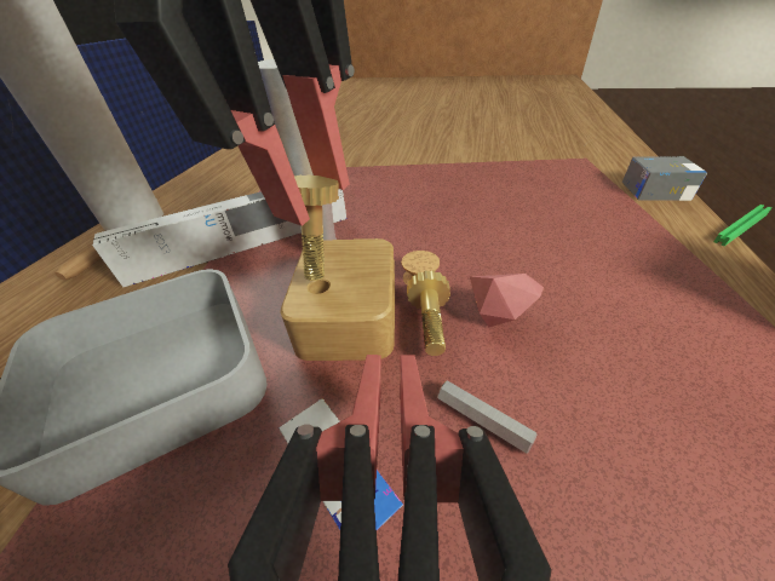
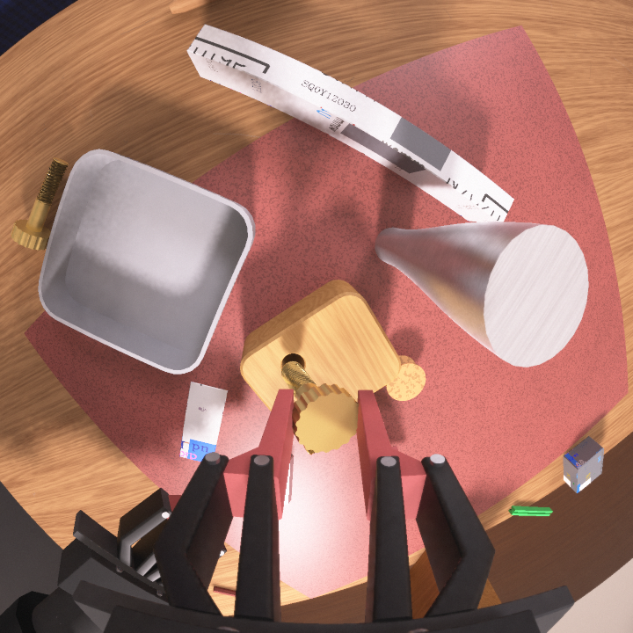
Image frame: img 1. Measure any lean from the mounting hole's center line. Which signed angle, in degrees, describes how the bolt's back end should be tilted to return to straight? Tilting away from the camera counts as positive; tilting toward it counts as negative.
-9°
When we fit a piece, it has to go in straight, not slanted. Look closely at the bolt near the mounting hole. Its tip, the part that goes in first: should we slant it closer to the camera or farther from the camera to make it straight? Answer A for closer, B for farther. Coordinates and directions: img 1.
B
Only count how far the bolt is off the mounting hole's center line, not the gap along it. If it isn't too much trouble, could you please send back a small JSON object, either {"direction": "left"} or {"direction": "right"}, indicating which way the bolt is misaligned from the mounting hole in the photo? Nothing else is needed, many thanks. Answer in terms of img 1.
{"direction": "left"}
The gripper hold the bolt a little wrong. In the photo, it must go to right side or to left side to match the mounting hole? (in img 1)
Right side
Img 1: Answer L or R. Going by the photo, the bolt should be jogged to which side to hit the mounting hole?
R
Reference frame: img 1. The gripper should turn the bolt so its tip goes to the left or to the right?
So the tip goes to the right.
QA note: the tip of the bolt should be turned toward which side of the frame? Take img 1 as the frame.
Right
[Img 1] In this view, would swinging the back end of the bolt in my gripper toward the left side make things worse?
No
